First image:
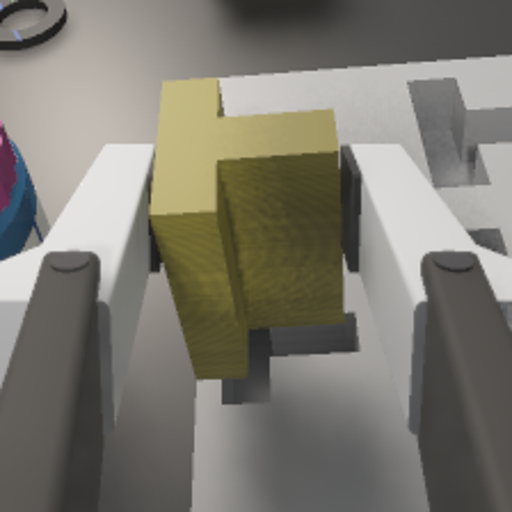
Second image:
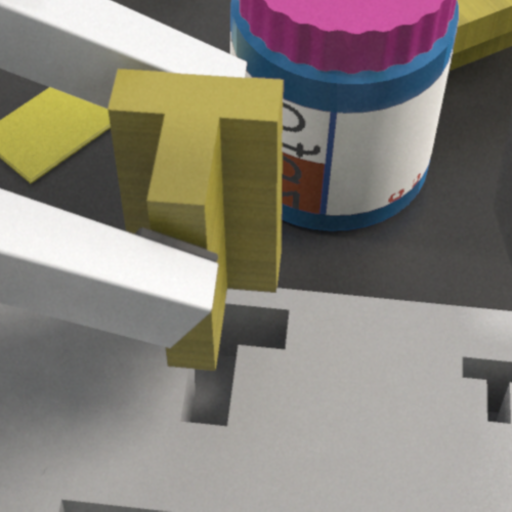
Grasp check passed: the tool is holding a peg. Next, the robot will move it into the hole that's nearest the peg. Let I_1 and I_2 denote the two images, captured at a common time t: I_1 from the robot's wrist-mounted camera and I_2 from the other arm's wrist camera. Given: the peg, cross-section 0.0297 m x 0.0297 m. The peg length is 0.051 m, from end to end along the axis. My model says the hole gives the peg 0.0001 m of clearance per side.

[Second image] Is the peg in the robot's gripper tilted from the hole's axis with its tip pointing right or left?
Right
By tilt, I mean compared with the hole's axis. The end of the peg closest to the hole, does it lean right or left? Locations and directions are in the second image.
It leans right.
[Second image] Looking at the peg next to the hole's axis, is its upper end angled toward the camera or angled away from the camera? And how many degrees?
0°
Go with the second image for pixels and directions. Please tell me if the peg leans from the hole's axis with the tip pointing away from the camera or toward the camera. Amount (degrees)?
0°
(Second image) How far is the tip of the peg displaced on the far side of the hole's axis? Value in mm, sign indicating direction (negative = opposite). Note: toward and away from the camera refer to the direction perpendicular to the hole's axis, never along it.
4
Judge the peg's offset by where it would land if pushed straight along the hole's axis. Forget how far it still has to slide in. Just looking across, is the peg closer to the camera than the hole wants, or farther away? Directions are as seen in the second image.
farther away
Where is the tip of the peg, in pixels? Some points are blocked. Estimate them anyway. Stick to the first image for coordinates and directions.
[270, 306]
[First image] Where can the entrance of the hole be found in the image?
[289, 335]
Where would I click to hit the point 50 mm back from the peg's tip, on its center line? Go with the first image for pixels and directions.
[246, 142]
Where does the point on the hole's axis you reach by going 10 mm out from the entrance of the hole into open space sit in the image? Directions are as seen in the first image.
[286, 309]
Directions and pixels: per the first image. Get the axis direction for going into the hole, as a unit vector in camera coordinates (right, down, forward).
[0.10, 0.78, 0.62]
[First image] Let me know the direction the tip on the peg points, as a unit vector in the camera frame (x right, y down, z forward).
[0.11, 0.76, 0.65]
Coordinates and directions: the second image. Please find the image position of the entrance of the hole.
[213, 361]
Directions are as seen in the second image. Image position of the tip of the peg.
[201, 306]
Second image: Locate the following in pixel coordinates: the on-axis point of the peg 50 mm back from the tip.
[188, 141]
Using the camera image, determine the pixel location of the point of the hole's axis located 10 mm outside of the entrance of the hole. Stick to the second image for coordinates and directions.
[212, 335]
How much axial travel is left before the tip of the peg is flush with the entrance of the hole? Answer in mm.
16 mm
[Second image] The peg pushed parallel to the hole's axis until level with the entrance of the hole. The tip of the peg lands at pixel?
[202, 346]
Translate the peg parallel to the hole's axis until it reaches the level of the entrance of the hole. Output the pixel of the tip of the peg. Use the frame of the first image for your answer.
[275, 347]
